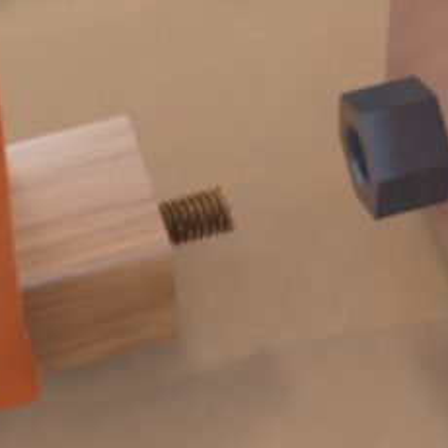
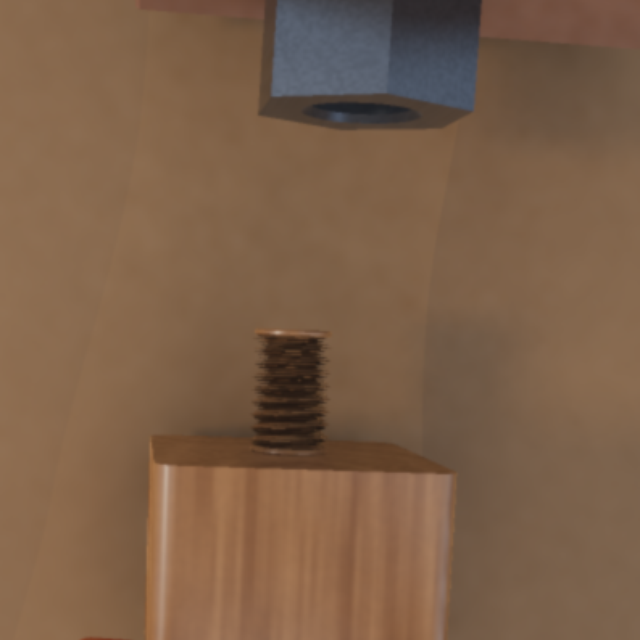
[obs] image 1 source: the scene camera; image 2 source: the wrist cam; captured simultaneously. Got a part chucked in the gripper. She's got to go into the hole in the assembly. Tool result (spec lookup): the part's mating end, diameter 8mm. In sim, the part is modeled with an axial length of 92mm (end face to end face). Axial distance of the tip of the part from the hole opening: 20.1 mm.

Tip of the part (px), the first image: (227, 208)
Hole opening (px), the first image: (357, 157)
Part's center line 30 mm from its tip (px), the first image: (41, 256)
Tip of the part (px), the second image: (293, 329)
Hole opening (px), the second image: (361, 113)
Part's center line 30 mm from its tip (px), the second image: (280, 628)
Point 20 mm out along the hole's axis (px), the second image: (346, 334)
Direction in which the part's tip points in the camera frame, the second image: [0.04, -1.00, -0.02]
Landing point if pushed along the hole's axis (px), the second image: (306, 126)
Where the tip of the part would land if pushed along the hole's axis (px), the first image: (348, 177)

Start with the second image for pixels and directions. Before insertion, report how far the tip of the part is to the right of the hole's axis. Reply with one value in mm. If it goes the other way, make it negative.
-5.0

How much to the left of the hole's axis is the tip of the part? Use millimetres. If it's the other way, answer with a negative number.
5.0

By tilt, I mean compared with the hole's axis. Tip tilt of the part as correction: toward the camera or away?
As correction, the tip should be tilted 2° toward the camera.

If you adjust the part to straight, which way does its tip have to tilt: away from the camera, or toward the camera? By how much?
Toward the camera, 2 degrees

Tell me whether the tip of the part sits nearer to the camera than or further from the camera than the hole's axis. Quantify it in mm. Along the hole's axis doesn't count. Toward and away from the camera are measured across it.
Further, 9.0 mm

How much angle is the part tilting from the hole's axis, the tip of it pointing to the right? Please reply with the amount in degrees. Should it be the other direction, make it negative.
-1

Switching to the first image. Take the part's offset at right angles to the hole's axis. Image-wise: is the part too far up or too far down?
Too far down

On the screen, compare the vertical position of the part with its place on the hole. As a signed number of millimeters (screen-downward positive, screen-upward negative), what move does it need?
-2.7 mm
